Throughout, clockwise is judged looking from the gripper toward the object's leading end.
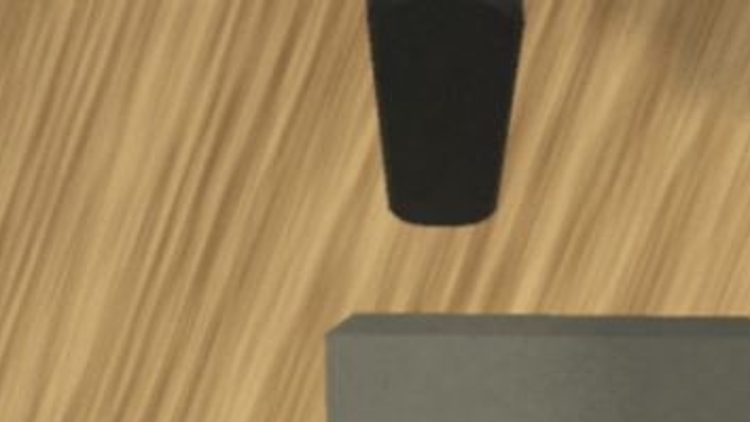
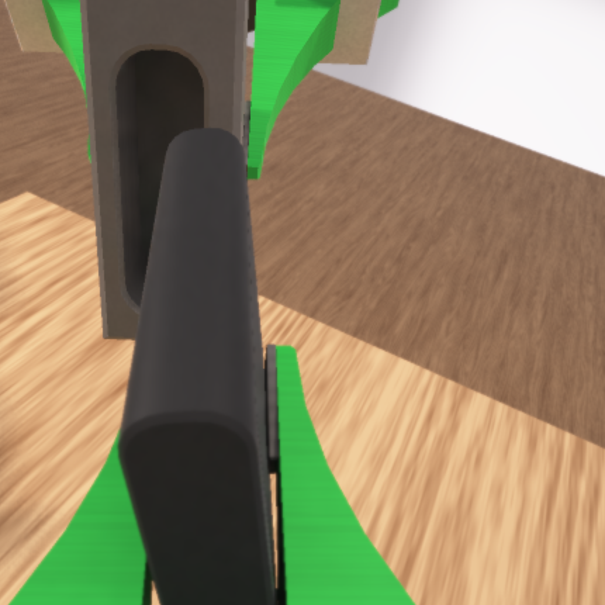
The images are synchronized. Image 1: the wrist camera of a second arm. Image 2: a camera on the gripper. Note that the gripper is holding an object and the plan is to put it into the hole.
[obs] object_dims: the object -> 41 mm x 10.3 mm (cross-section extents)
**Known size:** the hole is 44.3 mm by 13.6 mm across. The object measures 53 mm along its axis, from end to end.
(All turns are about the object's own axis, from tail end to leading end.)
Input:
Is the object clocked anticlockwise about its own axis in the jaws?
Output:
Yes
